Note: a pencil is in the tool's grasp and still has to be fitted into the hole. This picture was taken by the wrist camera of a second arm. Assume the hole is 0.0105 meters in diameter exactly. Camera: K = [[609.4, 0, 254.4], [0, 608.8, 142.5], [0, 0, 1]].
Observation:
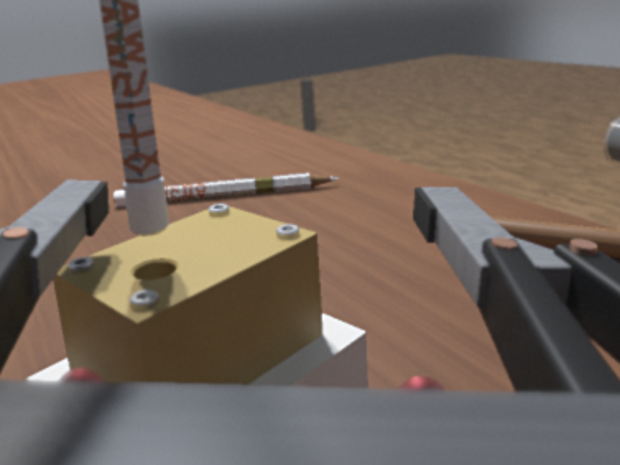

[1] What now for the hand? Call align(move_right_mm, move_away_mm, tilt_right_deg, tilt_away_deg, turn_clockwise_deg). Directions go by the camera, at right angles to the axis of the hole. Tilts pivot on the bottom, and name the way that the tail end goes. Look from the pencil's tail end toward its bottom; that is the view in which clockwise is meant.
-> align(-0.1, -0.1, 0, 0, 0)
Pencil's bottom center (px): (149, 230)
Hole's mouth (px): (154, 268)
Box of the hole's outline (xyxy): [133, 259, 176, 278]
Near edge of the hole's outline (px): (155, 278)
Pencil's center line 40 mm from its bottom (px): (127, 64)
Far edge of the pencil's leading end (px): (149, 224)
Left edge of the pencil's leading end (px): (134, 232)
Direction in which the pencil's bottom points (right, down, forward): [0.08, 0.97, 0.25]
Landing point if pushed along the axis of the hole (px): (155, 268)
